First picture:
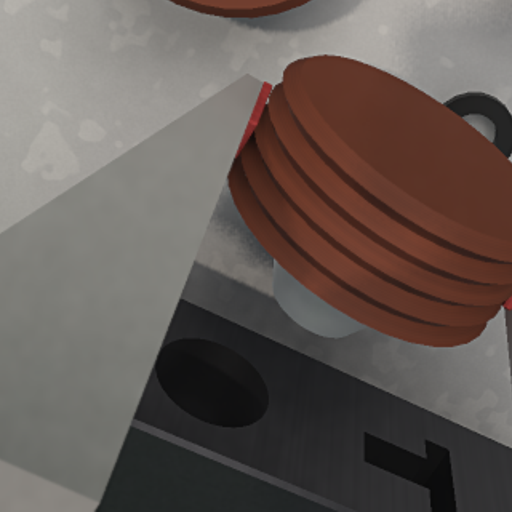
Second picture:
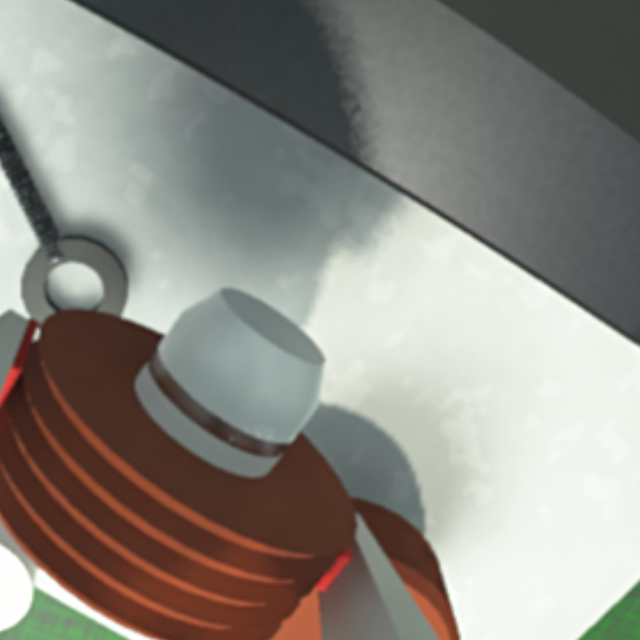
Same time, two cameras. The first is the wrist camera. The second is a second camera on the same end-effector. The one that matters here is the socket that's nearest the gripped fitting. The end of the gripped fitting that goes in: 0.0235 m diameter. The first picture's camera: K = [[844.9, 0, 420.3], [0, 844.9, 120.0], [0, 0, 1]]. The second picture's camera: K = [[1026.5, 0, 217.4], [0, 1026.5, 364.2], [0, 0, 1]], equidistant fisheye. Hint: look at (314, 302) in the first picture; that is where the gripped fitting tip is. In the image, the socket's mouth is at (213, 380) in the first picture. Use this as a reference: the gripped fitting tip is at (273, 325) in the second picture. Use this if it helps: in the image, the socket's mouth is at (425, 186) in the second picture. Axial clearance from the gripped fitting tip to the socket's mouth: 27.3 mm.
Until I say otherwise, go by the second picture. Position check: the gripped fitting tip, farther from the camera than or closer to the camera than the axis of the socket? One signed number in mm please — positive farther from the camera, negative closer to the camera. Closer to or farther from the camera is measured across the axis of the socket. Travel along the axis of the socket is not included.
-6.0
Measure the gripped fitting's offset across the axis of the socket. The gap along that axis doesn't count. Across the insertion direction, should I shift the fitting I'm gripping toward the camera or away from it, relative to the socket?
I should shift it away from the camera.
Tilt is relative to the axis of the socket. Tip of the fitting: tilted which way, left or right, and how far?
2° to the right
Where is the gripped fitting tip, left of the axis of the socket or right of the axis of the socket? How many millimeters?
6.8 mm left
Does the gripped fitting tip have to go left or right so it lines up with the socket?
Right
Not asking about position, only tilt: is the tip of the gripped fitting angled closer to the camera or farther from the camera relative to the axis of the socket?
Farther
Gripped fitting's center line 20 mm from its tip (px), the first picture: (370, 223)
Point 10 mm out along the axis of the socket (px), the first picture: (236, 342)
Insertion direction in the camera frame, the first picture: [-0.50, 0.83, 0.25]
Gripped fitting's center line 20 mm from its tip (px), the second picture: (196, 434)
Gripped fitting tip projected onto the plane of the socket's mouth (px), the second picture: (380, 163)
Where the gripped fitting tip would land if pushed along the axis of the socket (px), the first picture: (248, 409)
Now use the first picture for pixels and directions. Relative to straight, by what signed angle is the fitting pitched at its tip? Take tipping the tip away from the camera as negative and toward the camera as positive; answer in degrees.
-3°
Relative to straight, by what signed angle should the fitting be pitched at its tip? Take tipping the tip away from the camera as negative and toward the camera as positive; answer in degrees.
+3°
